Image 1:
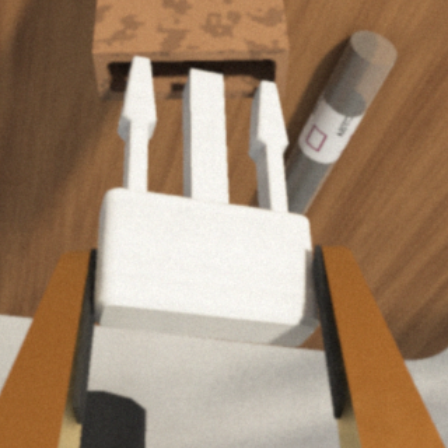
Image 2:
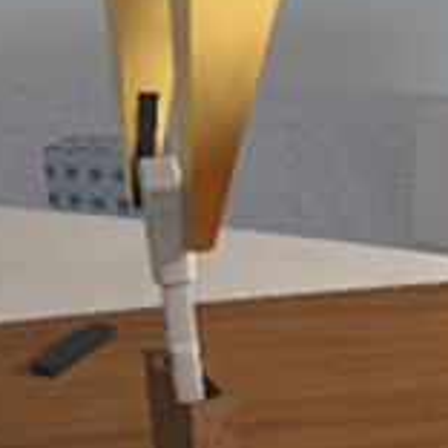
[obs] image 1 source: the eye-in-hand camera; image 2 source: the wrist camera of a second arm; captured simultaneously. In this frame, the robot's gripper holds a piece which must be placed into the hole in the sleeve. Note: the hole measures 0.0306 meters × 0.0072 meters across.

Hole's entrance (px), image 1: [192, 76]
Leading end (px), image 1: [202, 82]
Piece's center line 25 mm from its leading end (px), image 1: [205, 190]
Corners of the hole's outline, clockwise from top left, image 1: [105, 61], [277, 58], [274, 89], [109, 92]
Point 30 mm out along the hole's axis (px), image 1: [194, 203]
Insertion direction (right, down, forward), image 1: [-0.04, -0.82, 0.57]
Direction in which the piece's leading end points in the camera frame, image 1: [-0.03, -0.85, 0.53]
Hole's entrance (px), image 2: [187, 372]
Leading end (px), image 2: [185, 375]
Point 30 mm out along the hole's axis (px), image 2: [179, 256]
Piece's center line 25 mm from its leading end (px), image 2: [173, 279]
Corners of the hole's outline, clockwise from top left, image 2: [153, 351], [180, 345], [225, 395], [196, 402]
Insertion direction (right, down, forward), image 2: [0.06, 0.87, 0.49]
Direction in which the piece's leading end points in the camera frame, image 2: [0.10, 0.86, 0.50]
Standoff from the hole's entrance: 0.3 mm
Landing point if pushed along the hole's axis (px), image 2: [185, 376]
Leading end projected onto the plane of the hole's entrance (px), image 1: [202, 81]

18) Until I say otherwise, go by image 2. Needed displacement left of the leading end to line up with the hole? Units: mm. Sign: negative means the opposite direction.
-0.6

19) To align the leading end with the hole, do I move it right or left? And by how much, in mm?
0.6 mm right

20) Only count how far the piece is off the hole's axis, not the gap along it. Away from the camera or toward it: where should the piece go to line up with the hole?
Away from it

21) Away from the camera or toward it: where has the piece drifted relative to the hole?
Toward it

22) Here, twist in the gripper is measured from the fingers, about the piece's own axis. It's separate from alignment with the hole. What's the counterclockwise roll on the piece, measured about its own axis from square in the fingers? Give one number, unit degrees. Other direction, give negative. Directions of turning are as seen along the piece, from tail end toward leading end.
-16

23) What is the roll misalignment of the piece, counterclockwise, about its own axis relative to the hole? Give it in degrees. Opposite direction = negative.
-15

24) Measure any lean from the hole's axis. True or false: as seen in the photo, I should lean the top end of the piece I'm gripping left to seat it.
False

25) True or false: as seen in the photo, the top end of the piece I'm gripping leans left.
True

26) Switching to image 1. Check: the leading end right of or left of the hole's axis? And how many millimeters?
1.9 mm right

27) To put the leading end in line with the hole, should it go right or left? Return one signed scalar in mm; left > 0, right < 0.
+1.9

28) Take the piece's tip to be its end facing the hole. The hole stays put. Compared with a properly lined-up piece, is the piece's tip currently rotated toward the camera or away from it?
The tip is rotated 3° toward the camera.

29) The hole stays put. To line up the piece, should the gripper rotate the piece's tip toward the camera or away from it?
Rotate the tip 3° away from the camera.
